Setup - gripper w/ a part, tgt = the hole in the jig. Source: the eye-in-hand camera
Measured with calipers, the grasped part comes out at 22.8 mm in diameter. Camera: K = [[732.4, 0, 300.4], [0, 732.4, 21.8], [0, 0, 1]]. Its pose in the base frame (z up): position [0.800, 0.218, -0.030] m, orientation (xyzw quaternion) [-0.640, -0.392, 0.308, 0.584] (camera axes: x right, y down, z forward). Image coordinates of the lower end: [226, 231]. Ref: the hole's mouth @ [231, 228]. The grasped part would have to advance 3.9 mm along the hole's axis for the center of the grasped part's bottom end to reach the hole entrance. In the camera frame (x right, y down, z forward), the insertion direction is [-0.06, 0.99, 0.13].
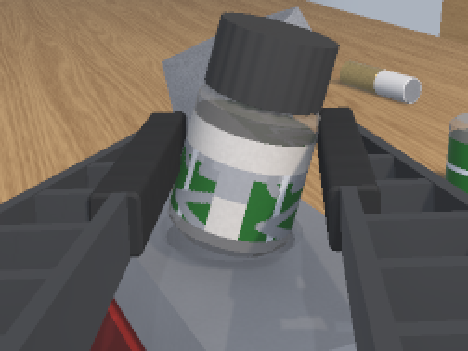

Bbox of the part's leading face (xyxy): [176, 207, 275, 257]
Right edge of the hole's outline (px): [295, 230]
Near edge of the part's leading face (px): [224, 255]
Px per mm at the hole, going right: 5.0
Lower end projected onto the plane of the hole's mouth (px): [225, 251]
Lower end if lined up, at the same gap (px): [232, 209]
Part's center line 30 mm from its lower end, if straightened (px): [234, 71]
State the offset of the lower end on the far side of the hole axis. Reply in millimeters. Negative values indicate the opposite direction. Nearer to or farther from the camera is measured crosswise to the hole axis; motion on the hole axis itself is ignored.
-10.5
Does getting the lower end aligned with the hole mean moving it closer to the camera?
No
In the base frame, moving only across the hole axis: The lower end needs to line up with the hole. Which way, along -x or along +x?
-x
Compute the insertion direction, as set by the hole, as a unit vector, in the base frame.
[0.00, 0.00, -1.00]
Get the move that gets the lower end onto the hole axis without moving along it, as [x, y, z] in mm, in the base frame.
[-9.1, 5.5, 0.0]
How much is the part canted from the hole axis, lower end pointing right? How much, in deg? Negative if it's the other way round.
-11.4
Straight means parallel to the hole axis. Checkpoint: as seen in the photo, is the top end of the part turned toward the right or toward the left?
right
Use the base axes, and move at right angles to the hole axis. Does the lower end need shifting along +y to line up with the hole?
Yes
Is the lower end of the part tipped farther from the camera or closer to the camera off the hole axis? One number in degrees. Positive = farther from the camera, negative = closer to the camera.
1.3
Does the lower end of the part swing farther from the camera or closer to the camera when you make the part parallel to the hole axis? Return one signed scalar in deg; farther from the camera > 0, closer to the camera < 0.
-1.3
